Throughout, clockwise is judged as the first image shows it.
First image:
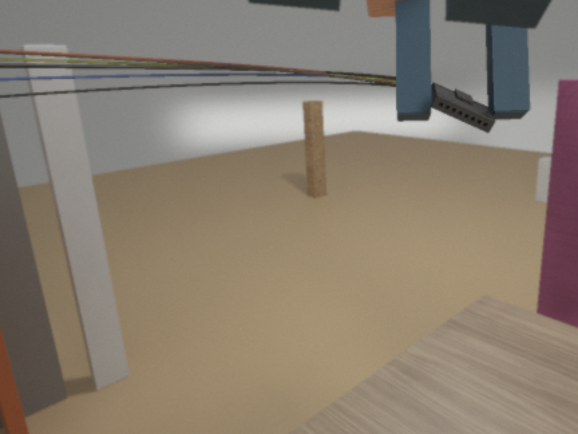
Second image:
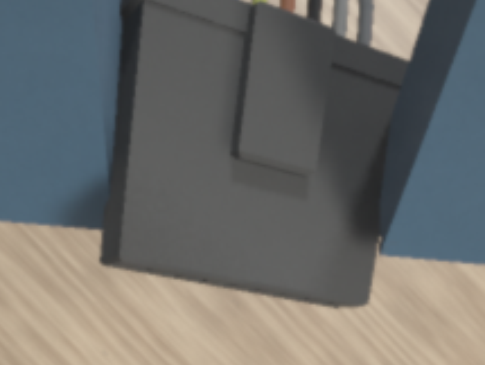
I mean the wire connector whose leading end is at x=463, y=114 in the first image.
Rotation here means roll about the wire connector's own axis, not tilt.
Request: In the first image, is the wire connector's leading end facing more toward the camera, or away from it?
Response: Toward
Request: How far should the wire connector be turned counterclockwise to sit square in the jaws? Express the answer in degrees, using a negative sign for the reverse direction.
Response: 25
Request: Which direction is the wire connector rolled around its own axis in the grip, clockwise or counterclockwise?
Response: Clockwise
